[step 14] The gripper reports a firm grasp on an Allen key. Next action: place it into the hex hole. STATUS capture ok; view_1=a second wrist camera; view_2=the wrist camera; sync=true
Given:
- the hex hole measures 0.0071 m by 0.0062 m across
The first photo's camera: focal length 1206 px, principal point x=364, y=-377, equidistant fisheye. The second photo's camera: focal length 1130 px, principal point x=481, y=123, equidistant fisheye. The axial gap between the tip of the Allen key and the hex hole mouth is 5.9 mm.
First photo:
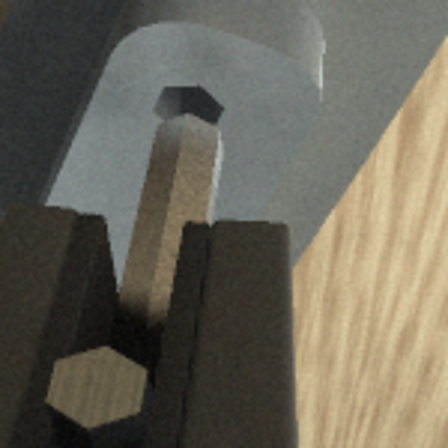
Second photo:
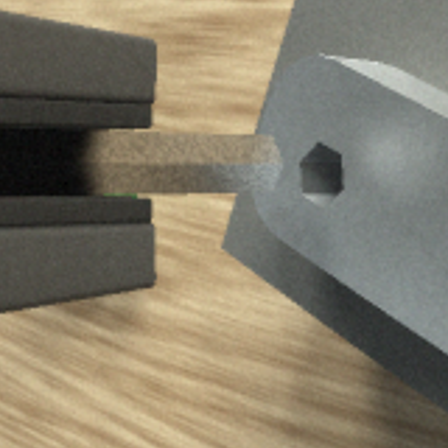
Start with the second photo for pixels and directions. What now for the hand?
Tilt the Allen key's back end 2° nearer to the camera, pivoting on its tip. Turn it 23° clockwise, as seen from its back end. Move the Allen key 1.1 mm toward the bottom of the picture and 2.2 mm nearer to the camera. Then push it straight in.
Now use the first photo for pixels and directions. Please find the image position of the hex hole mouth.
x=188, y=109
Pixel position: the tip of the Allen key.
x=190, y=136
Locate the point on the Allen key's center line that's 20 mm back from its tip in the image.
x=158, y=303
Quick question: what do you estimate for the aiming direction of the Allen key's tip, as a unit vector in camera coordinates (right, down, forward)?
[0.01, -0.32, 0.95]
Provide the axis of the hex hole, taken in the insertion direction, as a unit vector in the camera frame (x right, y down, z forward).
[0.00, -0.36, 0.93]
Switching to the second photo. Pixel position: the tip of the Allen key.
x=265, y=163
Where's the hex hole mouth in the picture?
x=321, y=175
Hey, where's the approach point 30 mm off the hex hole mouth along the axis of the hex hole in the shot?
x=77, y=171
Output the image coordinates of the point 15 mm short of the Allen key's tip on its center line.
x=142, y=163
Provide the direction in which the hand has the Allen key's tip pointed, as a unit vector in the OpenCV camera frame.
[0.63, 0.03, 0.77]
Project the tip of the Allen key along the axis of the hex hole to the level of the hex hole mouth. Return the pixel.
x=306, y=164
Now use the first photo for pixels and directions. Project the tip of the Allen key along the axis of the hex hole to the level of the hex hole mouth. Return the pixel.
x=198, y=93
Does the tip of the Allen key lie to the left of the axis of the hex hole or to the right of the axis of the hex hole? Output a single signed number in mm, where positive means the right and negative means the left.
+0.7
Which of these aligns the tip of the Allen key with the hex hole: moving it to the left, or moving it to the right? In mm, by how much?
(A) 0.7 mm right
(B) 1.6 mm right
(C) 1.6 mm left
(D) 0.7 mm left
D
